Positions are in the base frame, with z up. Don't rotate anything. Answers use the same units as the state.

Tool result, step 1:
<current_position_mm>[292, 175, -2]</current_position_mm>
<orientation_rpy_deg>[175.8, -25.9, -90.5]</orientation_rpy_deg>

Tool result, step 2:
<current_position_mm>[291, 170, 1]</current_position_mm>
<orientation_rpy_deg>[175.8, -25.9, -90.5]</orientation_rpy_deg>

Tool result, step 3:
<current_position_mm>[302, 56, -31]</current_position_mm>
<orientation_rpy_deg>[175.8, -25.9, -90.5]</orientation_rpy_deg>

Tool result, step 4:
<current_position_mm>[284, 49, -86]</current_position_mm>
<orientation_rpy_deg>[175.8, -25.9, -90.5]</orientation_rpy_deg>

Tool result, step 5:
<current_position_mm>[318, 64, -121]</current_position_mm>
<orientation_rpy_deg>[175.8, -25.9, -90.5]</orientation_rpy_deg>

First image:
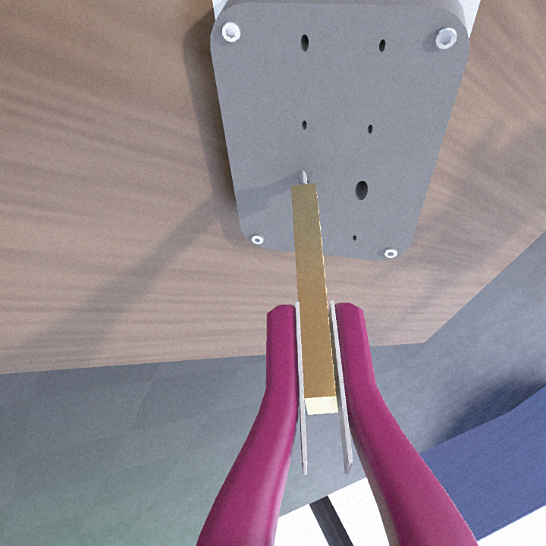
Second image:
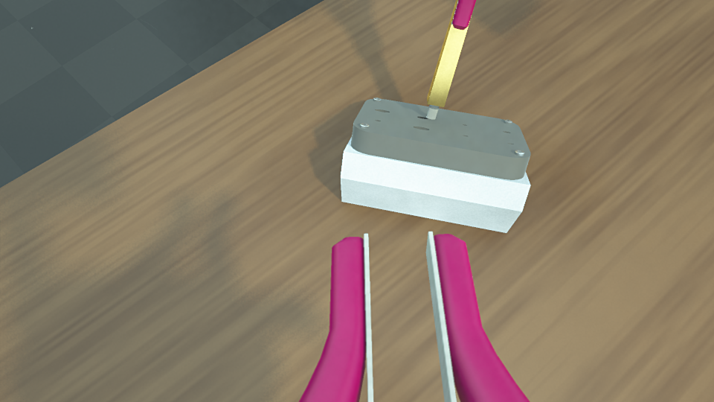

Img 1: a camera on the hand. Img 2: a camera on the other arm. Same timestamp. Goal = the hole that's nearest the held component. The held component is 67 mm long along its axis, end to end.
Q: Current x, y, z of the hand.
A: [318, 64, -121]
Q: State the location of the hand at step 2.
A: [291, 170, 1]
